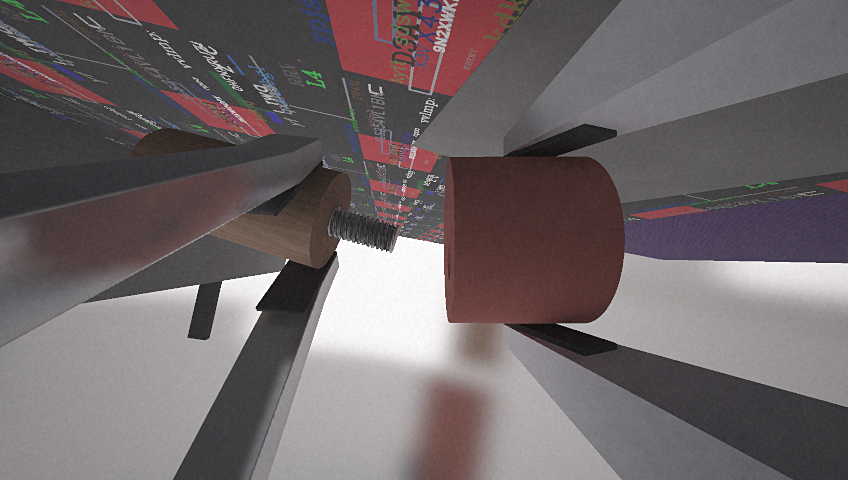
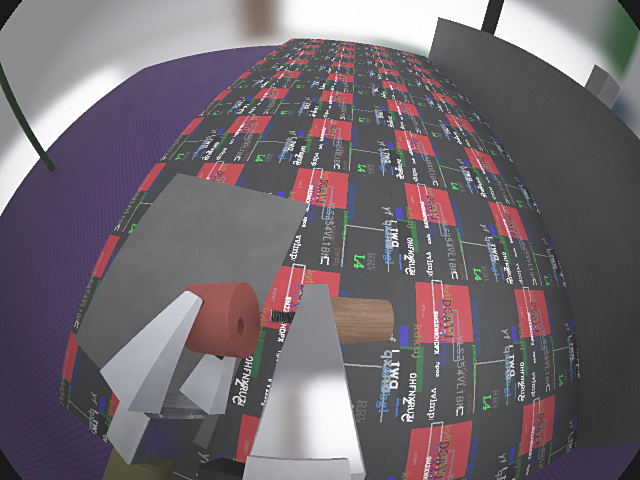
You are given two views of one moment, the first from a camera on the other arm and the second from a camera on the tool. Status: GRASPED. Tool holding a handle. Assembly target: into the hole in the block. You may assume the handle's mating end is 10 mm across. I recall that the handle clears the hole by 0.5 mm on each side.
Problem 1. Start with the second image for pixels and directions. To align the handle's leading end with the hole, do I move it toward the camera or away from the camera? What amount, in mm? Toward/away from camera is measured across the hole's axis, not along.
toward, 8 mm
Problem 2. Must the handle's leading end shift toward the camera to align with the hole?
yes
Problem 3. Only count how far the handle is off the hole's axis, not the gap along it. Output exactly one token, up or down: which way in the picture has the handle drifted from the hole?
up
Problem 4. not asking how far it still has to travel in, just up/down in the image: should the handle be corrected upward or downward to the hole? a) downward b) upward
a
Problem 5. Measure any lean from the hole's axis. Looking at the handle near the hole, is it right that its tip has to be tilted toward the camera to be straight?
No
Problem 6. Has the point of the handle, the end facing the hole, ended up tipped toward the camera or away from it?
Toward the camera
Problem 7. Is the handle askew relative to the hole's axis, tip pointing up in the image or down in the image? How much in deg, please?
up, 5°
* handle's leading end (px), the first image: [395, 239]
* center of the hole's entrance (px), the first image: [448, 257]
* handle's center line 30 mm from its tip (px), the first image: [306, 213]
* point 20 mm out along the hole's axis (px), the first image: [380, 257]
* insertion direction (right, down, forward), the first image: [1.00, 0.00, -0.02]
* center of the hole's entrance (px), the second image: [242, 327]
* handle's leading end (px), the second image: [270, 316]
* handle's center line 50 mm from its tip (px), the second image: [348, 320]
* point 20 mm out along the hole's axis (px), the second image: [272, 327]
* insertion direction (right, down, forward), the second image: [-0.99, 0.08, 0.11]
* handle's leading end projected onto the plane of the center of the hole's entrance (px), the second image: [247, 315]
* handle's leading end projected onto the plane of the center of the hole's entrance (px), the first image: [447, 239]
